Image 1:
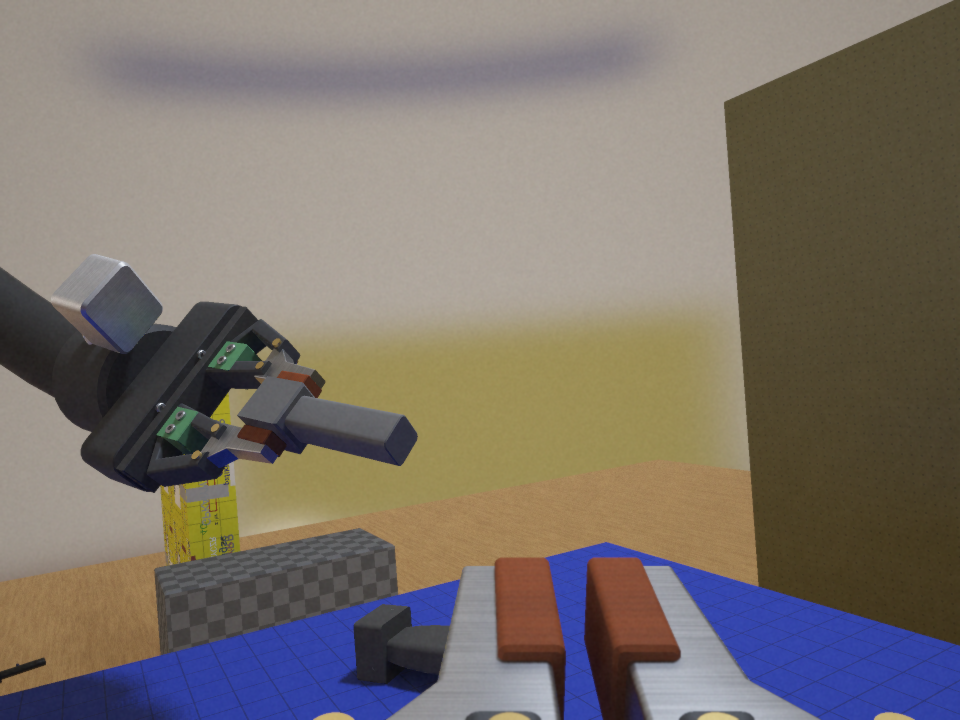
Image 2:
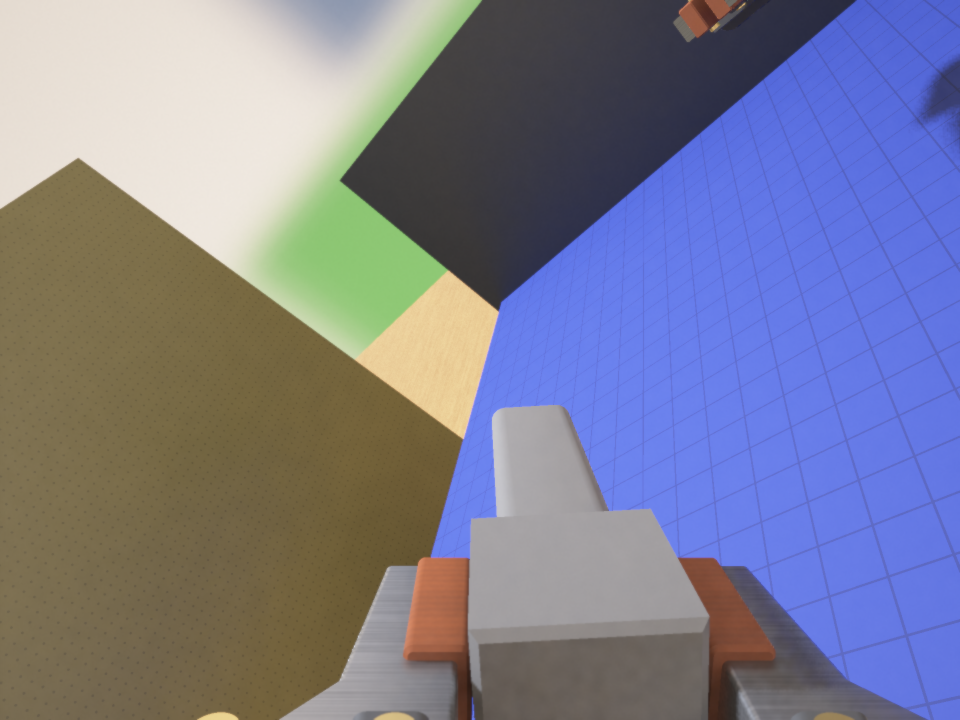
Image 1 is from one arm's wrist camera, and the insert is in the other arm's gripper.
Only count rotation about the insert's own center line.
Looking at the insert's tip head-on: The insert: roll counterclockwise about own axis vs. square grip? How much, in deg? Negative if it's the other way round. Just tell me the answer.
-3
